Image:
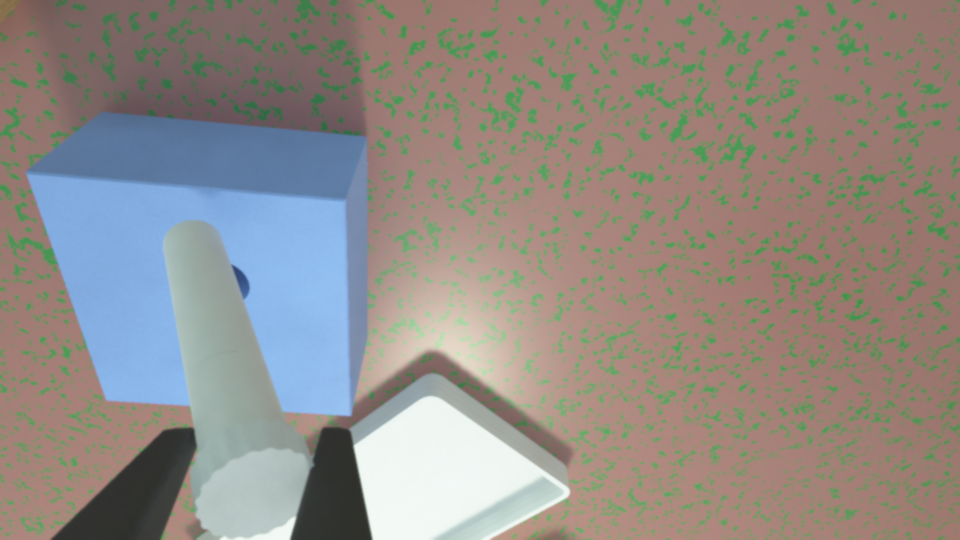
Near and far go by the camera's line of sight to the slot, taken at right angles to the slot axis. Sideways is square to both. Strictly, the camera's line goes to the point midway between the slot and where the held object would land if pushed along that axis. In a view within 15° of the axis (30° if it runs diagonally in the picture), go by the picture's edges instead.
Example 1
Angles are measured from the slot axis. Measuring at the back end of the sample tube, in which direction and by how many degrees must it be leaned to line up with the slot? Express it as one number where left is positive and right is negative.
+18°

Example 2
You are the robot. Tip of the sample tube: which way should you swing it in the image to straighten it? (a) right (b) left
a

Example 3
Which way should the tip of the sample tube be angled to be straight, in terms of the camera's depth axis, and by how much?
Toward the camera, 21°

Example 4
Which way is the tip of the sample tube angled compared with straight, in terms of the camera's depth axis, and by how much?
Away from the camera, 21°

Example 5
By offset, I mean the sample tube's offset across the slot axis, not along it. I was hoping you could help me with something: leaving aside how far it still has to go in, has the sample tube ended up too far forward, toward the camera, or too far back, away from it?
forward

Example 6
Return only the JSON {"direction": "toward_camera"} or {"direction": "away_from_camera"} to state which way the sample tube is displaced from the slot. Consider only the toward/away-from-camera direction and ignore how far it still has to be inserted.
{"direction": "toward_camera"}

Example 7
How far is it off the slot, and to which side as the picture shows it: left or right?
11.6 mm to the left
